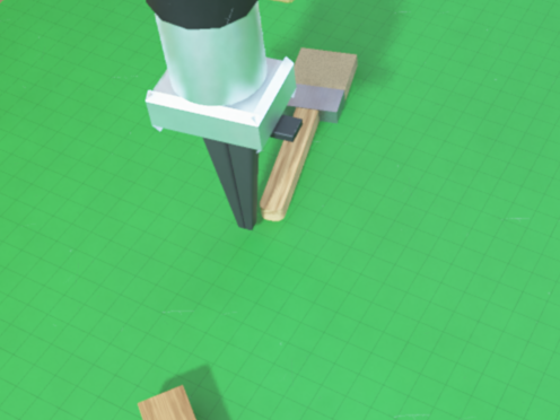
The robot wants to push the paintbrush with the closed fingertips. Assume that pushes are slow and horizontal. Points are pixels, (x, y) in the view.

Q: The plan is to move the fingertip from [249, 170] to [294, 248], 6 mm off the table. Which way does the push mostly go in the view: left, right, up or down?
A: down

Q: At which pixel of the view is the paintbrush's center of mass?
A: [308, 113]

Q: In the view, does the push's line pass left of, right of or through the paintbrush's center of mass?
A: Left of it

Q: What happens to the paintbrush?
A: It slides, and turns counterclockwise by about 10° (seen from above).
